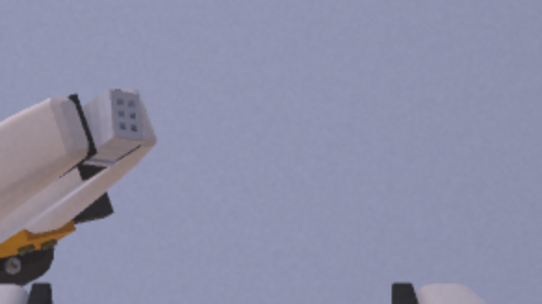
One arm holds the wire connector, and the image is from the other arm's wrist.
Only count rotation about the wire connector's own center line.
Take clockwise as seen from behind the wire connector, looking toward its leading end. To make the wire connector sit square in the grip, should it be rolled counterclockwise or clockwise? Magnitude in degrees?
clockwise, 16 degrees

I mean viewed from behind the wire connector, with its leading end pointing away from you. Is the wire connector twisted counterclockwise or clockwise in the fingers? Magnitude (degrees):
counterclockwise, 16 degrees
